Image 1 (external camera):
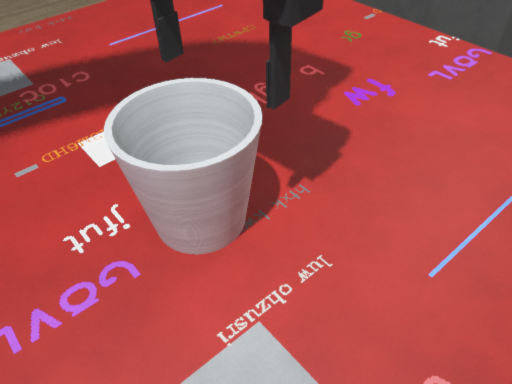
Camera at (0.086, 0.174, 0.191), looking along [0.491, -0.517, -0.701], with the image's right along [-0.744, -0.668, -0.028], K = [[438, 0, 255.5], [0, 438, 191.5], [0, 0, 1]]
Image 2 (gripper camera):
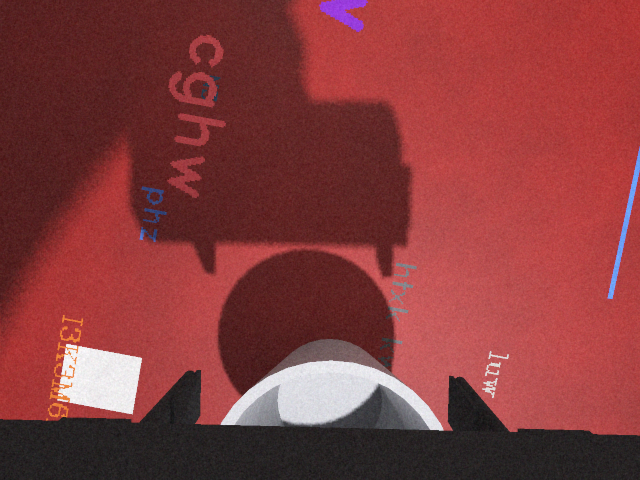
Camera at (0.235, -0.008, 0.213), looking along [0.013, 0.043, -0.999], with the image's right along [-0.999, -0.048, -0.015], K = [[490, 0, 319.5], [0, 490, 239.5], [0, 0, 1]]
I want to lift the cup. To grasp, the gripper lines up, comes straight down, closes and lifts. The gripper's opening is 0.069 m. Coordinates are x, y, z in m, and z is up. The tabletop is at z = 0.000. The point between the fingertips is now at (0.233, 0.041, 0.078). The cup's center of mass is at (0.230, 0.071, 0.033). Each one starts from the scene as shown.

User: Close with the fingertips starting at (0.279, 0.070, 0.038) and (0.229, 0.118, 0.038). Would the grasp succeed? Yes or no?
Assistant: No

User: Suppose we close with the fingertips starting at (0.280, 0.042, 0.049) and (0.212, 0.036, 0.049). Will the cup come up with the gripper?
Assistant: No.
